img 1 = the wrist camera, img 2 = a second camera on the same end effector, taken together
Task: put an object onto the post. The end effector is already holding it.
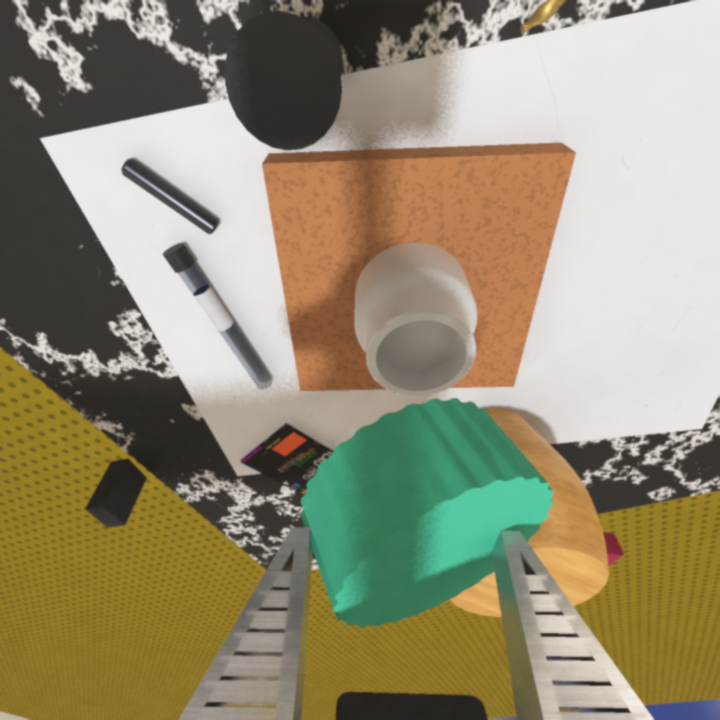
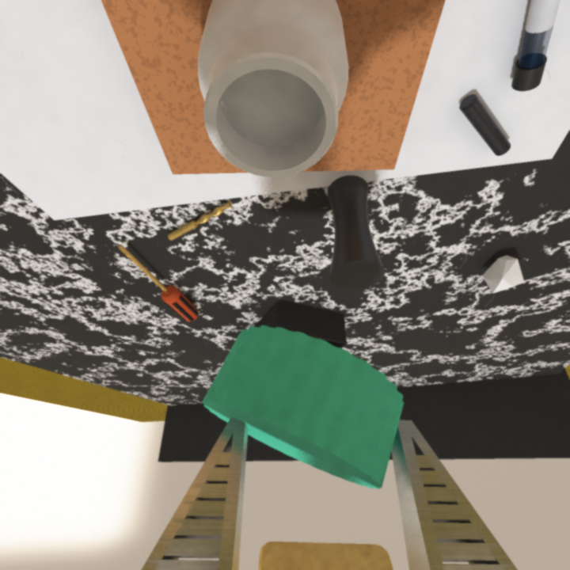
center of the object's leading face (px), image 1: (402, 477)
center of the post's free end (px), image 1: (420, 358)
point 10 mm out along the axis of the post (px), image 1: (423, 372)
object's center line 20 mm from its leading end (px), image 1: (441, 545)
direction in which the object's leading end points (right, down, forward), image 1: [-0.38, -0.61, 0.69]
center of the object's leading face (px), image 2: (315, 373)
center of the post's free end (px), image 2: (271, 127)
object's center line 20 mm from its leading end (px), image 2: (291, 433)
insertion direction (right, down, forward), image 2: [0.01, -0.88, 0.48]
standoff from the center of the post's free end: 8.6 cm
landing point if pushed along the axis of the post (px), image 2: (309, 183)
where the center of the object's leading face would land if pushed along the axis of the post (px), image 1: (388, 305)
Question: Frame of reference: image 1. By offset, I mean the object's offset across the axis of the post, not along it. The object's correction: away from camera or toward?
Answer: Away from the camera.
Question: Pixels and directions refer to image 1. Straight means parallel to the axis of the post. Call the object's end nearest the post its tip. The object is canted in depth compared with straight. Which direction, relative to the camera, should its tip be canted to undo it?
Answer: Away from the camera
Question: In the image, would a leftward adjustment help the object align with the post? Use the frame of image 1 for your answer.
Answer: No
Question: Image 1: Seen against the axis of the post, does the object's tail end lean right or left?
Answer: right
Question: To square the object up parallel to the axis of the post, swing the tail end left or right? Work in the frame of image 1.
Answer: left
